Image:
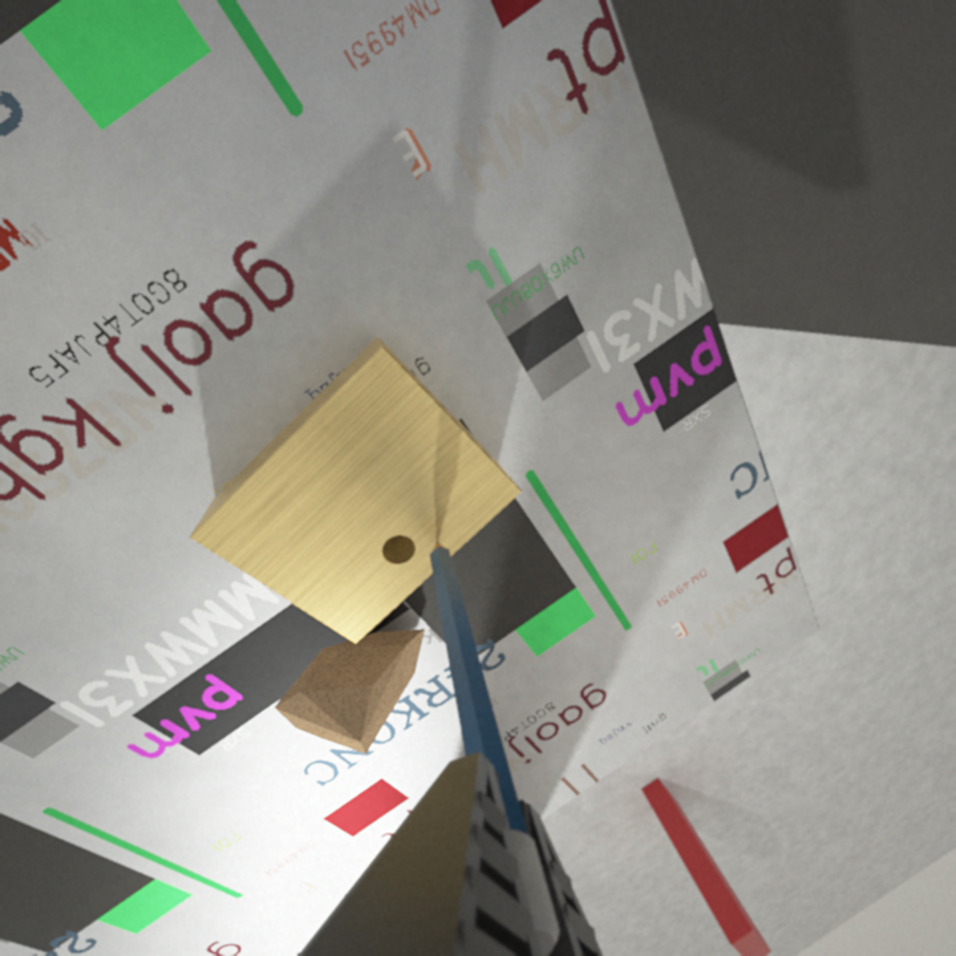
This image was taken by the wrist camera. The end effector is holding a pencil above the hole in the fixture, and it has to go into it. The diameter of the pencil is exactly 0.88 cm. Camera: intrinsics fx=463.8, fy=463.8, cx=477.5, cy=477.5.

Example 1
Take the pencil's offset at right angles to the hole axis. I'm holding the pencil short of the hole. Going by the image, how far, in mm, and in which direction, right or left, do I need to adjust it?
15.4 mm, left
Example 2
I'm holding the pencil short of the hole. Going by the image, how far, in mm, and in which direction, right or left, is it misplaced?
15.4 mm, right
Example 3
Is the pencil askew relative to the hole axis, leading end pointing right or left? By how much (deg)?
2.8 degrees right
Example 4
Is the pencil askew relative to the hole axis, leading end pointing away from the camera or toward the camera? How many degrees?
6.3 degrees away
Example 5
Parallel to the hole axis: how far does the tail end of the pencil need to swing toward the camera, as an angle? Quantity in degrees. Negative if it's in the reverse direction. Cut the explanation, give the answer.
-6.3
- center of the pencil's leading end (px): [437, 542]
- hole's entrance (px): [398, 549]
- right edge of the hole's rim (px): [415, 545]
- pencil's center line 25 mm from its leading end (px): [443, 571]
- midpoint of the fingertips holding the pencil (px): [496, 788]
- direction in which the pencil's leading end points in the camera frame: [-0.18, -0.28, 0.94]
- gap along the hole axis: 0.2 mm
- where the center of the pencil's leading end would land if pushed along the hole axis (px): [437, 542]
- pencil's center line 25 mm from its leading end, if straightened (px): [448, 577]
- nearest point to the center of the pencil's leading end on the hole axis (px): [399, 550]
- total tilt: 6.9 degrees
